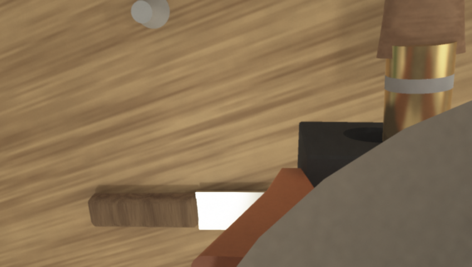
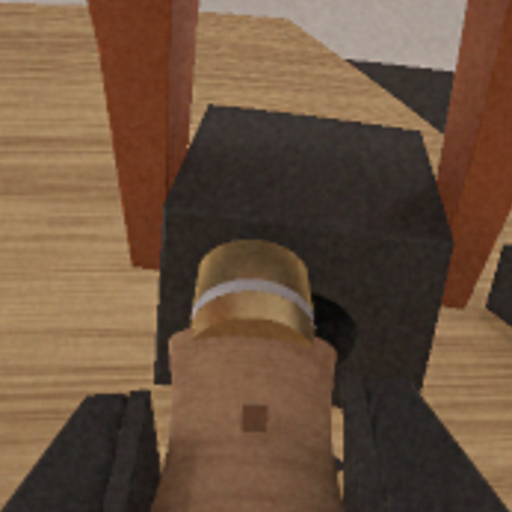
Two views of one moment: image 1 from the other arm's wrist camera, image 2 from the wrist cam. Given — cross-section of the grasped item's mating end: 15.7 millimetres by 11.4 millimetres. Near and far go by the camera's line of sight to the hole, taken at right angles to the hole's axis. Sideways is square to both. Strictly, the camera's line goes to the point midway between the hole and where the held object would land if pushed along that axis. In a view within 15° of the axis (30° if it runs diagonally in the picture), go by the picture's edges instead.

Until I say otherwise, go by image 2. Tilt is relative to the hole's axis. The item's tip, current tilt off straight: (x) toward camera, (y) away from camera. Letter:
y

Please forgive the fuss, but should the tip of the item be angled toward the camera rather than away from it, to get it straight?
Yes

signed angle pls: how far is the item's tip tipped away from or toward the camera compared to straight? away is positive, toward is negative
+2°

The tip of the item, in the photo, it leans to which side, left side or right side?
left

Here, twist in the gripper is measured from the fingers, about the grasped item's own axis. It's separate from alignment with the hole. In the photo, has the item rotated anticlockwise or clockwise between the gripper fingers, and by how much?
It has rotated 8° clockwise between the fingers.

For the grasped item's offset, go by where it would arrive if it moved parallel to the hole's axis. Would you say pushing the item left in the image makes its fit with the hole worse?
Yes

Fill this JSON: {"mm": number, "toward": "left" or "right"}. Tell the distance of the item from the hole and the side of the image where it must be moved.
{"mm": 7.4, "toward": "right"}

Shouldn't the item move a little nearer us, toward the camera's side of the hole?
No
